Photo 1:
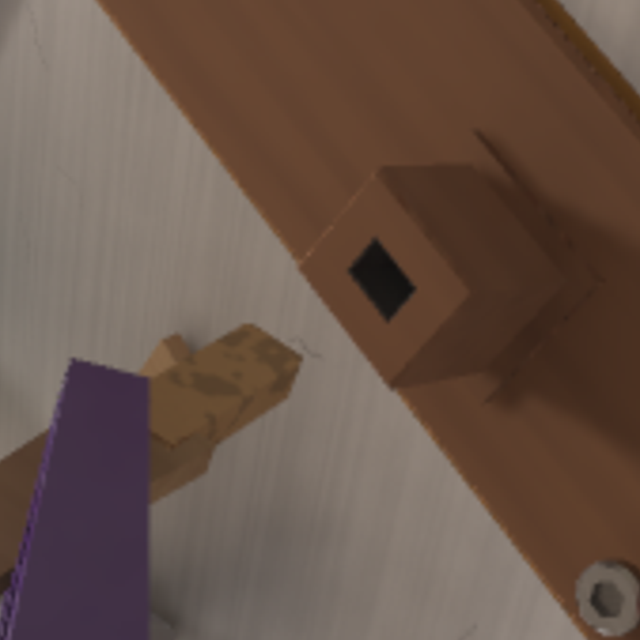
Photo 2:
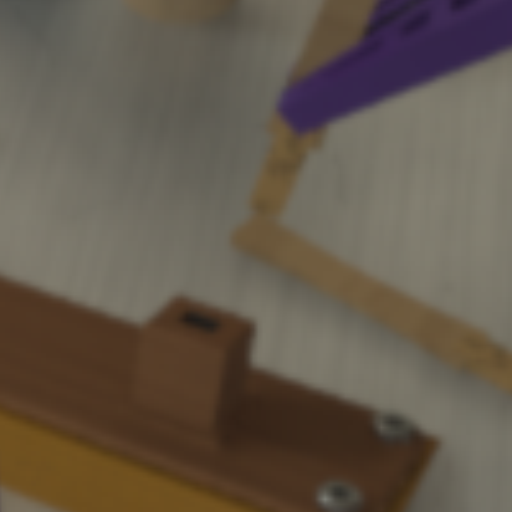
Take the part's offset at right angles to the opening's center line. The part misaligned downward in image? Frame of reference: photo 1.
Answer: Yes
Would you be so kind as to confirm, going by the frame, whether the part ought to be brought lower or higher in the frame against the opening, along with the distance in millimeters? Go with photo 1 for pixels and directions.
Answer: Higher, 5 mm
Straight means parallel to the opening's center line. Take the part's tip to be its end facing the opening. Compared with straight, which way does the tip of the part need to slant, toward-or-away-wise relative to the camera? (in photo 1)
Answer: Toward the camera
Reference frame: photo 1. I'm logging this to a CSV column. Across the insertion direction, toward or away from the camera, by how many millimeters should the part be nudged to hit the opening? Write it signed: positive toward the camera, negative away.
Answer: -5
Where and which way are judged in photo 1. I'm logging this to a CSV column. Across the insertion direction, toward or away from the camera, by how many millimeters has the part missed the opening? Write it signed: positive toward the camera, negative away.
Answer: 5
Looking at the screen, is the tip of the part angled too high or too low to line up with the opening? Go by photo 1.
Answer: Too high
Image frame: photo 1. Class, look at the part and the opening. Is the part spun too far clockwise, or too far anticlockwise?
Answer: anticlockwise
